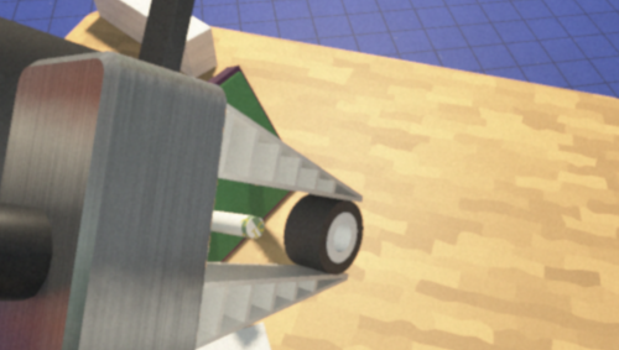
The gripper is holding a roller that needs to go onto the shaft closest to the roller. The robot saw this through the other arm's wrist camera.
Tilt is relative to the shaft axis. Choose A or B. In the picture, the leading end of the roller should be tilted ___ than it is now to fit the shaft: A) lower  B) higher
A
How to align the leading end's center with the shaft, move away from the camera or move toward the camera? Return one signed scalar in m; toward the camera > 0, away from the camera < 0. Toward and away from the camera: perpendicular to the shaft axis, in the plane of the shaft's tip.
0.0018
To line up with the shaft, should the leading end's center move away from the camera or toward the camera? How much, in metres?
0.0018 m toward
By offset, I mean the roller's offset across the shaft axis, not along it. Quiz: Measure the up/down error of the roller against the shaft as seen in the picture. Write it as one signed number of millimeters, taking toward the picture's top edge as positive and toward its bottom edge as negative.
+2.6 mm
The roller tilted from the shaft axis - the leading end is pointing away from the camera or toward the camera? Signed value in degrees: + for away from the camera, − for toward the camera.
-9.8
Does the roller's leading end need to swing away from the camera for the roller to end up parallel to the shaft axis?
yes
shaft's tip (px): [255, 227]
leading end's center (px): [306, 228]
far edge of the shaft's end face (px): [263, 228]
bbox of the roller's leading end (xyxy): [282, 193, 328, 264]
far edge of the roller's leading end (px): [327, 231]
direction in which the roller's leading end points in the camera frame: [-0.82, -0.11, 0.56]
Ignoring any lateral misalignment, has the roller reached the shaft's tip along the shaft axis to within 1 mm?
no
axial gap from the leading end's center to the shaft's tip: 0.0309 m
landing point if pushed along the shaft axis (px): [259, 222]
